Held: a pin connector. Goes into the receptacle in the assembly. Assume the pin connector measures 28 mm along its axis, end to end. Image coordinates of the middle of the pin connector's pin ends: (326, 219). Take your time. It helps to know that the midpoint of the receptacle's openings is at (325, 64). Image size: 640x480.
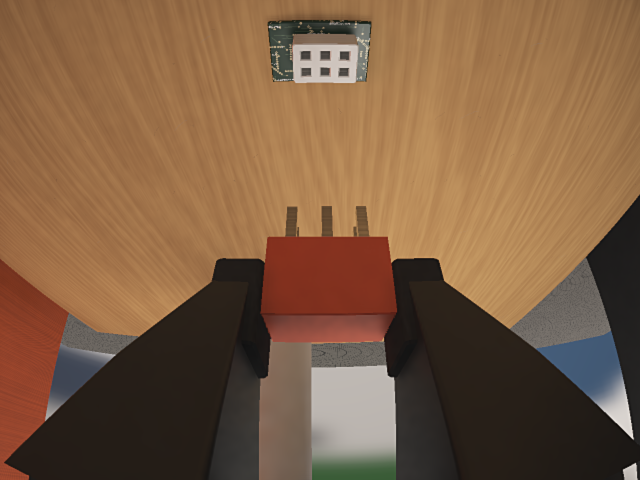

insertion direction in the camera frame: [0.00, -0.83, 0.56]
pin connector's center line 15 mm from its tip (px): (327, 273)
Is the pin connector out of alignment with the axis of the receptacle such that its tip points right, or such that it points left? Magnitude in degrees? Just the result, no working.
0°
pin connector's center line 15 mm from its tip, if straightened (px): (327, 273)
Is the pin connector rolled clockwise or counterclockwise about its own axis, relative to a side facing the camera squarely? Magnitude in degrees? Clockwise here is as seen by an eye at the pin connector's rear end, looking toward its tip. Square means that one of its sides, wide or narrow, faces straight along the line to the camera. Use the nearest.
clockwise, 2°
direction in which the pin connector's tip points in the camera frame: [0.00, -0.83, 0.56]
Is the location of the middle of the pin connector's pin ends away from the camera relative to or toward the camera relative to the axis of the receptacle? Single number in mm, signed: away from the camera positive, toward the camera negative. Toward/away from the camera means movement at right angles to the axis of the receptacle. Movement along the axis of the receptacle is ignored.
0.0
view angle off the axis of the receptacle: 26°
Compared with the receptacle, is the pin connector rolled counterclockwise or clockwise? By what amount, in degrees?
0°
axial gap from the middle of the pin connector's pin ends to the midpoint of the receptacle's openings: 82.8 mm
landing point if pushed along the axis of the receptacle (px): (323, 64)
